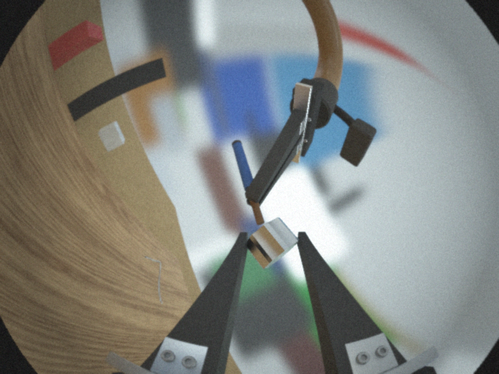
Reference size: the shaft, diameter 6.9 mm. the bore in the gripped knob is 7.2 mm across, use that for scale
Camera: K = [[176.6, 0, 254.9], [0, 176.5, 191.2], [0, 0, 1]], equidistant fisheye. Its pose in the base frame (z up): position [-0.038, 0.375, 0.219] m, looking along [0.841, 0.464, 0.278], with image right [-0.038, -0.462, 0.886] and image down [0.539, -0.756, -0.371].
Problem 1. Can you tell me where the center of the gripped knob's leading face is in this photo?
(263, 232)

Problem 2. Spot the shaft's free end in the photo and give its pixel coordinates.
(260, 223)

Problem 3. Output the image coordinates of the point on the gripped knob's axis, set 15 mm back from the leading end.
(275, 246)

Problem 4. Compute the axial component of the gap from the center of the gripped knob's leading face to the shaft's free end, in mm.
9.3

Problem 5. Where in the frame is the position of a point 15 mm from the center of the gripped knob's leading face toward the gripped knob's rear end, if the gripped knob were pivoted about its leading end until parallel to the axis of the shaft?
(269, 249)

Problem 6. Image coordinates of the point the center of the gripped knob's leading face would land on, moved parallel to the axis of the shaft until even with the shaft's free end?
(260, 221)

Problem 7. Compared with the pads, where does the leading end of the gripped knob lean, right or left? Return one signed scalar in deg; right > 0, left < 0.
-38

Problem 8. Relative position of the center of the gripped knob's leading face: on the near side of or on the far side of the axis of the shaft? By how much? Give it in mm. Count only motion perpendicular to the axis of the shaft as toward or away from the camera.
Hard to tell from this view: somewhere between 11.0 mm to the near side and 1.0 mm to the near side. A closer look or another angle would help.

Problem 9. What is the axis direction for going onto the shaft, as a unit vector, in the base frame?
[0.00, 0.98, 0.21]

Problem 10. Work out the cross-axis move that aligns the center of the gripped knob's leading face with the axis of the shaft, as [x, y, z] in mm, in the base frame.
[4.1, -0.1, 0.6]

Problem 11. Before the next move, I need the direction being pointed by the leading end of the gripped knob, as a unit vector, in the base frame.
[0.02, 0.99, -0.15]

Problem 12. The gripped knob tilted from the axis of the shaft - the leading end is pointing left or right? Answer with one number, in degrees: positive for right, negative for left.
-21

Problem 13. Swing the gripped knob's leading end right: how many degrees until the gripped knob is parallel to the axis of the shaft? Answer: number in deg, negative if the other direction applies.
21

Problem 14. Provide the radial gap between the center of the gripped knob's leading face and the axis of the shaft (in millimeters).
4.1
